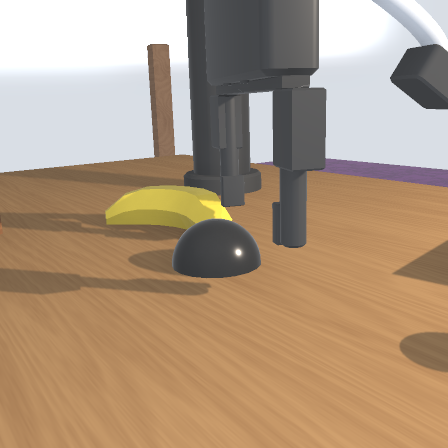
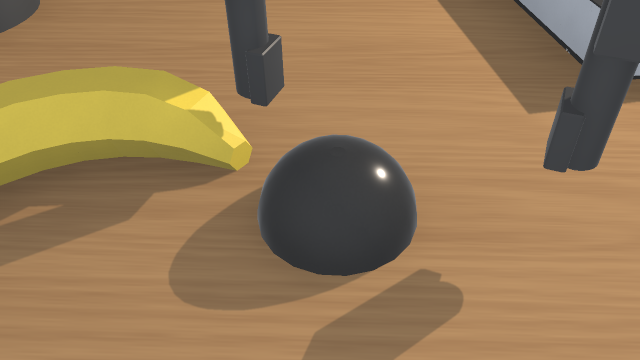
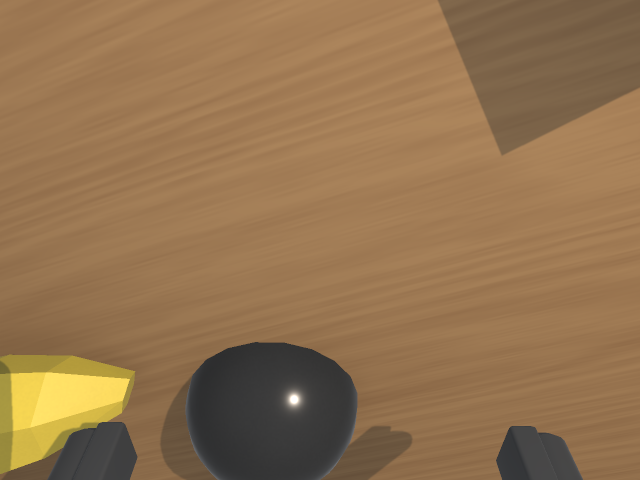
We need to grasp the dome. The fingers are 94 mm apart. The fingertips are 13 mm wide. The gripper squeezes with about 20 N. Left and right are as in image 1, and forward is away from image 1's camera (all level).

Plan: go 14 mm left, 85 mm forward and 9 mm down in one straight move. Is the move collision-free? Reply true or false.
false
